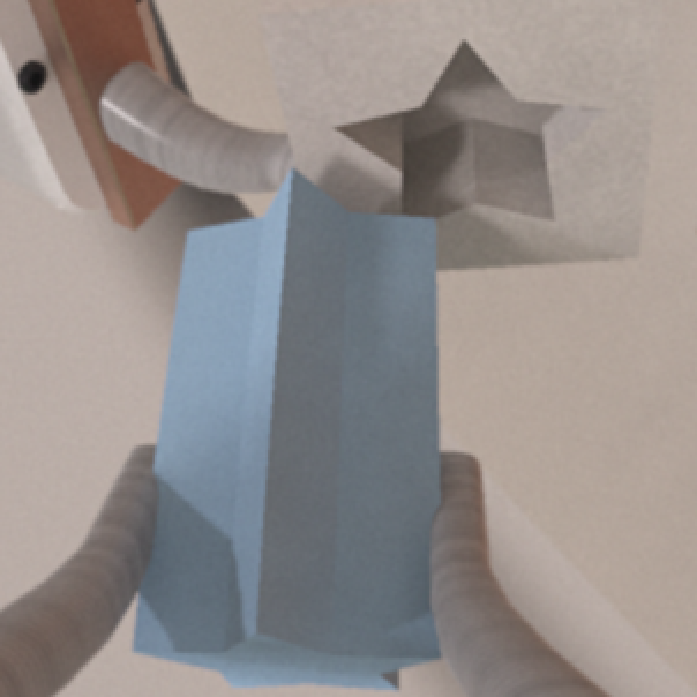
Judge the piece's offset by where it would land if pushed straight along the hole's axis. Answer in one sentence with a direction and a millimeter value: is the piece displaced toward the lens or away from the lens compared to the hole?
It is displaced 11 mm away from the lens.
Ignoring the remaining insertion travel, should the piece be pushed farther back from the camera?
No.
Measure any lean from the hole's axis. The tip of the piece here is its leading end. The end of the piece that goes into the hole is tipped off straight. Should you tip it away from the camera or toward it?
away
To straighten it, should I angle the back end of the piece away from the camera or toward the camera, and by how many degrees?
Toward the camera, 5 degrees
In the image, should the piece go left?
No
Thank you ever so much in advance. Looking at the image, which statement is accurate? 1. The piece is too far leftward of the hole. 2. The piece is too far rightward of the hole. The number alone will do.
1
